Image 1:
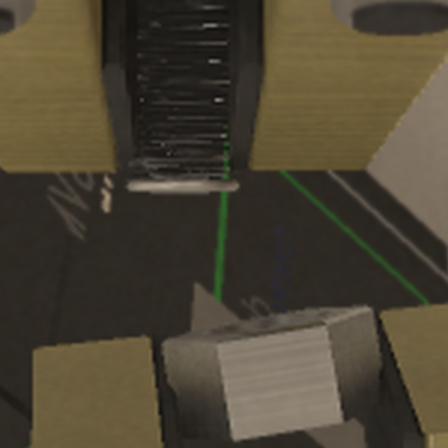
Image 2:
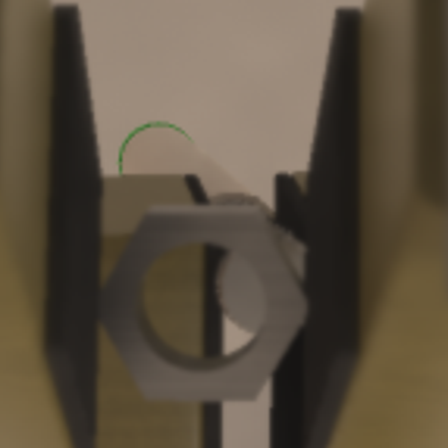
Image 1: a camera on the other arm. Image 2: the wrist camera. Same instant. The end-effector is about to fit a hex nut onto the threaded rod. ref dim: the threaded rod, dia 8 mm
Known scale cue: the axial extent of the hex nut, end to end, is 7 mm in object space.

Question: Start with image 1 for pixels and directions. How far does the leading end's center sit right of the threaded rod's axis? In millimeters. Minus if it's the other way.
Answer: 6
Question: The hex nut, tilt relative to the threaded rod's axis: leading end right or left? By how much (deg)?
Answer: left, 9 degrees
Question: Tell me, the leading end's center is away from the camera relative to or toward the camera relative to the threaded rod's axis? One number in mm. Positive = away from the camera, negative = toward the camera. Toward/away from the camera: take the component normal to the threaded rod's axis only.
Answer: 1
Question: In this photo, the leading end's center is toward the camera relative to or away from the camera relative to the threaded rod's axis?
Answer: away
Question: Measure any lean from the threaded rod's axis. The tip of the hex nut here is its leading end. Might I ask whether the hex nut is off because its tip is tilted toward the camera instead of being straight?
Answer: Yes
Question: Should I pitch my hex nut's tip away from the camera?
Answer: Yes.
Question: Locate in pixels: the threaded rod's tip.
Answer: [182, 190]
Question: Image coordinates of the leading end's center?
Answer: [266, 322]
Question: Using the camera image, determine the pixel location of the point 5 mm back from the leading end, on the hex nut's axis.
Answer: [278, 394]
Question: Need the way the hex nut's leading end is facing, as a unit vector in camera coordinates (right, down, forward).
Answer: [-0.17, -0.99, 0.04]
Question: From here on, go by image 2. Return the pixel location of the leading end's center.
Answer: [206, 295]
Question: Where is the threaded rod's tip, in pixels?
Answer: [270, 286]
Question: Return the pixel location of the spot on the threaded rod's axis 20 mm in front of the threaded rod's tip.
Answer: [310, 331]
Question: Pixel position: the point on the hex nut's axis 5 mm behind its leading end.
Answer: [202, 304]
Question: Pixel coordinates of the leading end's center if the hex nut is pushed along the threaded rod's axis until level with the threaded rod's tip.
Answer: [193, 277]
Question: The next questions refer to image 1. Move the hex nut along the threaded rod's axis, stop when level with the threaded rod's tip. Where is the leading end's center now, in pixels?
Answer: [265, 190]
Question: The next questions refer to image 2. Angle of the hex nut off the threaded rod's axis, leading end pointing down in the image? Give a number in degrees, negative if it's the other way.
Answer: 2
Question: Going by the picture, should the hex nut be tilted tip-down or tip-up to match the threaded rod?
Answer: tip-up
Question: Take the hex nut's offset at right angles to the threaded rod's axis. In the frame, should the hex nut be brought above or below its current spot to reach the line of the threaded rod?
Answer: Below
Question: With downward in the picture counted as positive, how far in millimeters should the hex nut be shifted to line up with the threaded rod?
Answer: +1 mm
